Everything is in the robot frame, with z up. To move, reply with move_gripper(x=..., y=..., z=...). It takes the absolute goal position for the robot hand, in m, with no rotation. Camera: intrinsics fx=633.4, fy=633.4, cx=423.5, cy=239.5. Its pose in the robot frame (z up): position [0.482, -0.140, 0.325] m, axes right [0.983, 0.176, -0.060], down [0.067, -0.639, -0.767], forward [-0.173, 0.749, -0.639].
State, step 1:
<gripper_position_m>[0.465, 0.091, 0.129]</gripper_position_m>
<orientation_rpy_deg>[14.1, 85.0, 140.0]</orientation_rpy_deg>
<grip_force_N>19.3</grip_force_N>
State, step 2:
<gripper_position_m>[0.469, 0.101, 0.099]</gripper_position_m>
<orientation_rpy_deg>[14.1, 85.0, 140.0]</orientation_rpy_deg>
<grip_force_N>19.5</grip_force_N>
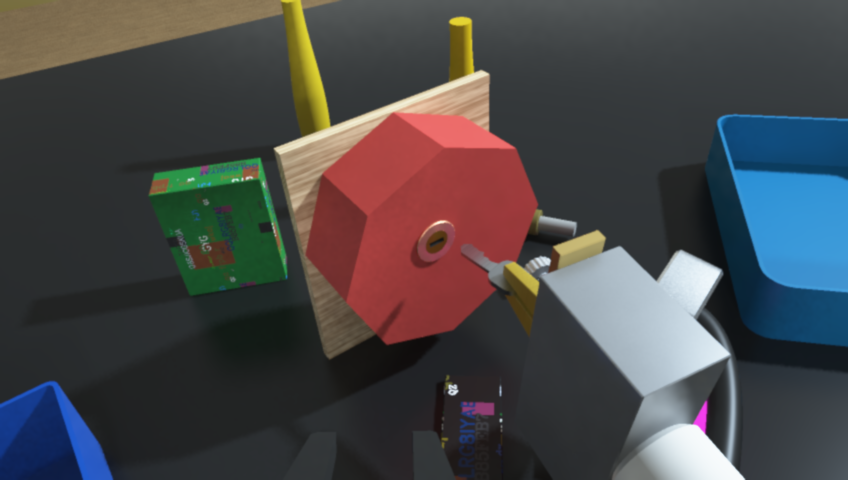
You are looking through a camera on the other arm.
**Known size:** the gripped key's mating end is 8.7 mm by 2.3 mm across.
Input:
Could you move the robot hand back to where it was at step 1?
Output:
move_gripper(x=0.465, y=0.091, z=0.129)

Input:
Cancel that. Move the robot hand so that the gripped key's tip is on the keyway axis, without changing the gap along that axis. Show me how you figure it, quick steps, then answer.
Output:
Now at [0.469, 0.101, 0.099]
Move by [-0.006, -0.006, 0.001]
x: 0.469 - 0.006 = 0.463
y: 0.101 - 0.006 = 0.095
z: 0.099 + 0.001 = 0.100
Answer: move_gripper(x=0.463, y=0.095, z=0.100)
